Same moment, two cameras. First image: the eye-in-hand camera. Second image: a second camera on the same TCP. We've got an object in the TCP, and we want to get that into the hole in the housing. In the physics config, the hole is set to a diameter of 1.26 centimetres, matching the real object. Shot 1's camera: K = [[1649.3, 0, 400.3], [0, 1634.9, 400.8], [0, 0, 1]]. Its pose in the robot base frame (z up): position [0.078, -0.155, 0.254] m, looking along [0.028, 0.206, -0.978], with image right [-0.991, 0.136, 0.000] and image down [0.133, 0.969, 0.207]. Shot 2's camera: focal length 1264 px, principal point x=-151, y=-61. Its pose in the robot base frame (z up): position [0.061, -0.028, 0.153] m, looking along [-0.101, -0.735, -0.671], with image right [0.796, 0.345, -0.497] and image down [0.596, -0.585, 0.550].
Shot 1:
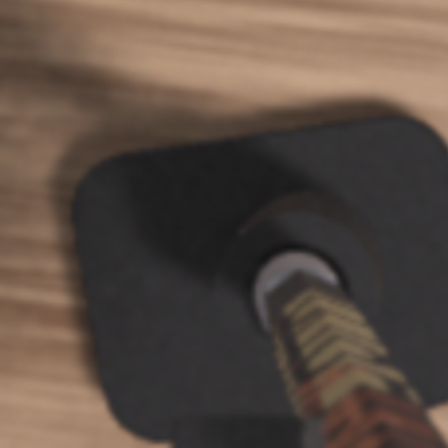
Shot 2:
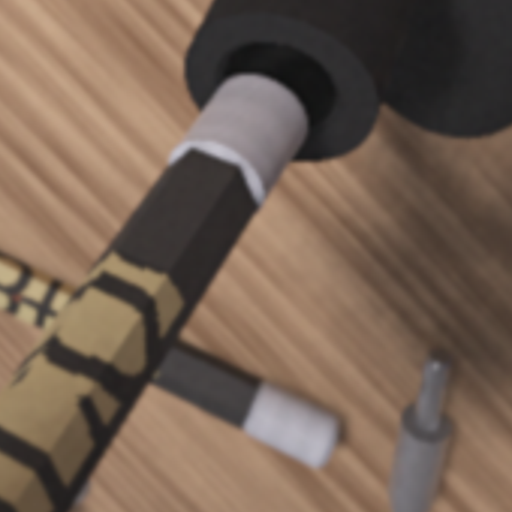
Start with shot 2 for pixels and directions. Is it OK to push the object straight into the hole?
Not yet. Swing the object's rear end 7° to the right and 4° away from the viewer, pivoting on its leading end. Then push it straight in.
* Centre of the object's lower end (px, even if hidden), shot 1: x=295, y=292
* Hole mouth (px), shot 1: x=296, y=295
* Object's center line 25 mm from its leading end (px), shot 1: x=311, y=324
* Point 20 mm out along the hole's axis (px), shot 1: x=286, y=319
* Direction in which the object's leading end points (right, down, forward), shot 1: [-0.13, -0.21, 0.97]
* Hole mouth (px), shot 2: x=277, y=90
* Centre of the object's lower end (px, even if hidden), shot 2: x=263, y=110
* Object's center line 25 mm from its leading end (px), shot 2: x=170, y=247
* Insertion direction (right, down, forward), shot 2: [0.50, -0.55, 0.67]
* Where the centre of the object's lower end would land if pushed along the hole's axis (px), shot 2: x=271, y=92
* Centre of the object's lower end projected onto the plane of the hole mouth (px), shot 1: x=297, y=289
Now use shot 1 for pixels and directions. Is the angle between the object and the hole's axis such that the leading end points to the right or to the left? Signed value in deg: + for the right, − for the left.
-8
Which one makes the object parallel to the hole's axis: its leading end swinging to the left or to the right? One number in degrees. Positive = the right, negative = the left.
+8
